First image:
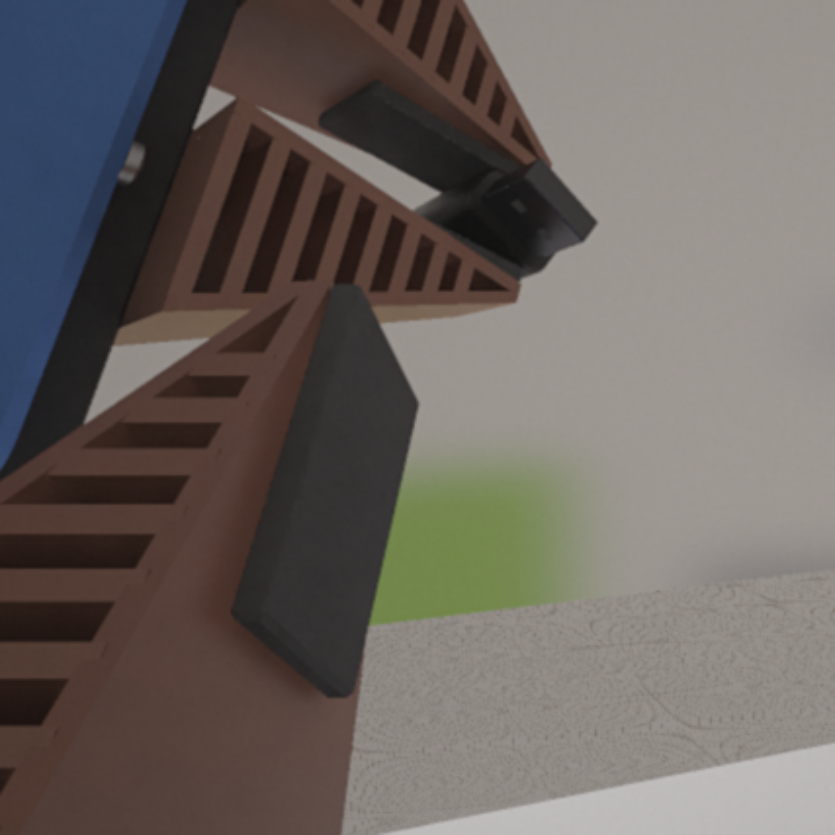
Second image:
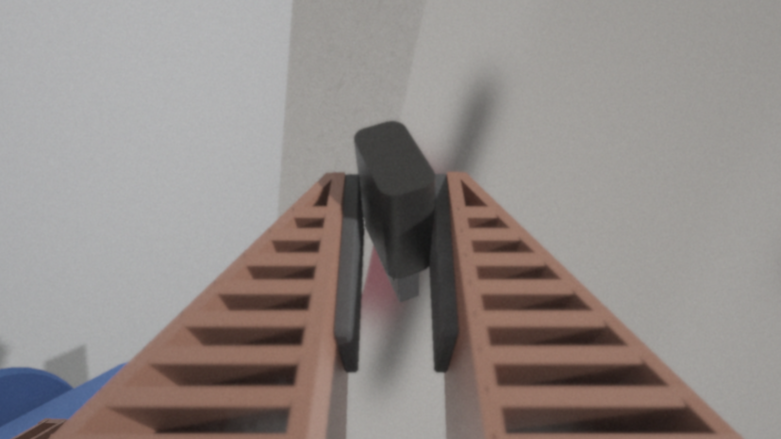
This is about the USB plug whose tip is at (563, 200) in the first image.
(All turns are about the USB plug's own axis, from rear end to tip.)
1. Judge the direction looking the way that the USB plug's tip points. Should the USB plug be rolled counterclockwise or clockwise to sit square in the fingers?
clockwise
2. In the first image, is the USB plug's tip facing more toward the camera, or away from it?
toward
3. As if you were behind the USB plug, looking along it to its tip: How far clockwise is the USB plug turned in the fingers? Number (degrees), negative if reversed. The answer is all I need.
-22
